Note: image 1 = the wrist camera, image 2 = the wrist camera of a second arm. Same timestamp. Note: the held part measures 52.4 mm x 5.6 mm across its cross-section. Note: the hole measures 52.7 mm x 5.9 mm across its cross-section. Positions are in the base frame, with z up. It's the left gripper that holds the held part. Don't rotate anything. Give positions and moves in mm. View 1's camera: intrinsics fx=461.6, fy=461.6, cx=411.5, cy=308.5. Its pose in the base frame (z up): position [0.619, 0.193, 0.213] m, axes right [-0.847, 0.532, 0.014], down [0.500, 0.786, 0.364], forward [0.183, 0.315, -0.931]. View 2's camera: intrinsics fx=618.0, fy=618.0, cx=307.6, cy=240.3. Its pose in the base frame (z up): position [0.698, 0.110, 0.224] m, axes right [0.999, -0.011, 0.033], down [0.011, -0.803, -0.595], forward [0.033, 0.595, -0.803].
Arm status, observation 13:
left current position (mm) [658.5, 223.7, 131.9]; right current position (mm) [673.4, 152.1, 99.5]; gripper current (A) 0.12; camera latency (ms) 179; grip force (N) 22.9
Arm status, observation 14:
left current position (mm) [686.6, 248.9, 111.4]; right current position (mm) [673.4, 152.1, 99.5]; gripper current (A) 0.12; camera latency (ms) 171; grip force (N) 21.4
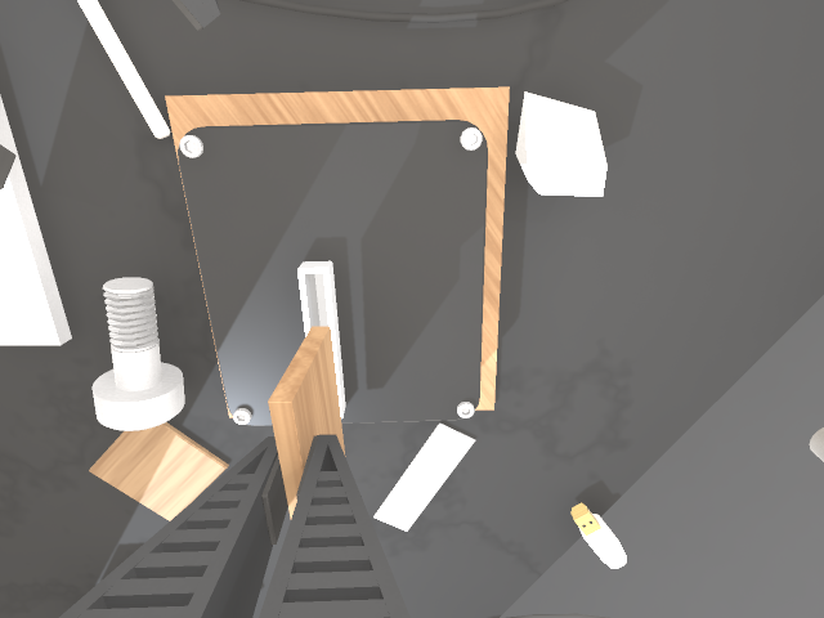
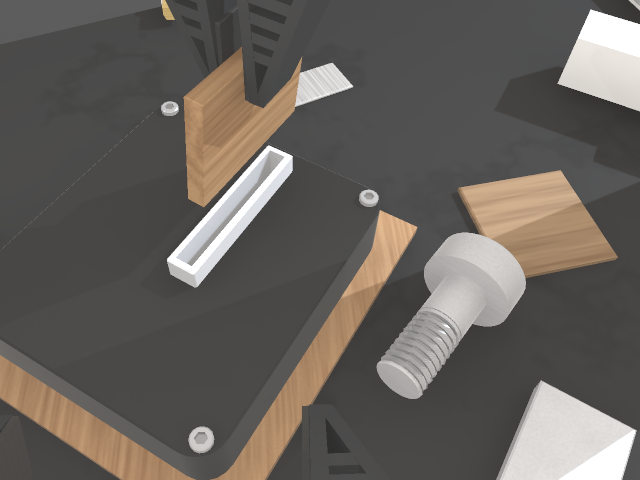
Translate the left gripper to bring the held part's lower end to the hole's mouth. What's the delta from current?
[-3.5, -12.6, -10.7]
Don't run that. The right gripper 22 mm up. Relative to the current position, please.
[0.0, 0.0, 22.0]
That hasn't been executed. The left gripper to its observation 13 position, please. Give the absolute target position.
[658.5, 223.7, 131.9]
